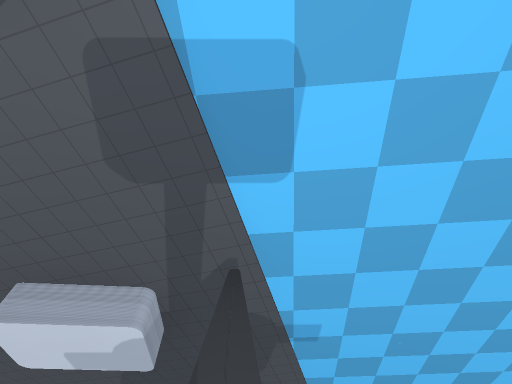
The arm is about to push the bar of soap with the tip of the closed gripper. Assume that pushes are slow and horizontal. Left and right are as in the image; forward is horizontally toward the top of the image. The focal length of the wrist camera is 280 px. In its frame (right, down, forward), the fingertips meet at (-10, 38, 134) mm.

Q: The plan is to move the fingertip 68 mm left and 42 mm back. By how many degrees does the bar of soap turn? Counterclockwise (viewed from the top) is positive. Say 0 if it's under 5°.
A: 0

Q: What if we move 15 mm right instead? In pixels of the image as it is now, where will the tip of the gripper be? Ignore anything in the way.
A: (266, 271)
